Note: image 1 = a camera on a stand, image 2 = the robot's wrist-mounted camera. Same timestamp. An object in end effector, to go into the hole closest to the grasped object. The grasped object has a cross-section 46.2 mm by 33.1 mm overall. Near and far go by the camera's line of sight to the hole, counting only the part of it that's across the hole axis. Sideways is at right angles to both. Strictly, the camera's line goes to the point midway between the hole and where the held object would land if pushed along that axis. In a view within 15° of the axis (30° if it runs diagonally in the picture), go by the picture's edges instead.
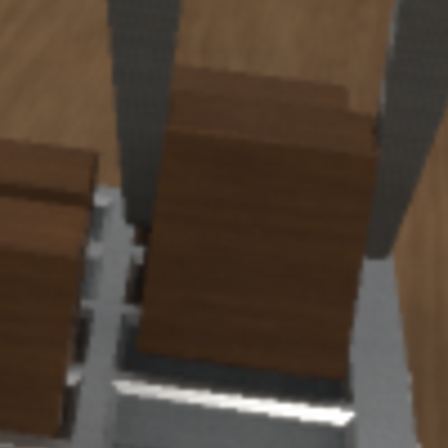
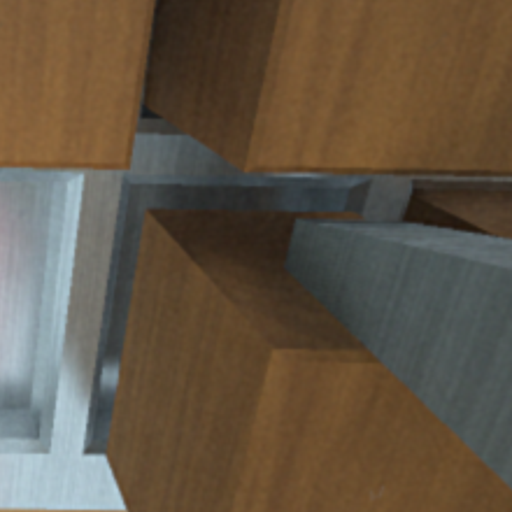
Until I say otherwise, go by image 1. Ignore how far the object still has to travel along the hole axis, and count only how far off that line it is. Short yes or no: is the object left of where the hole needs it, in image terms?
No
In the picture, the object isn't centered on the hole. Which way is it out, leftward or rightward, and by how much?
Rightward, 1.0 mm
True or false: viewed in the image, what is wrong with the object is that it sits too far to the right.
True
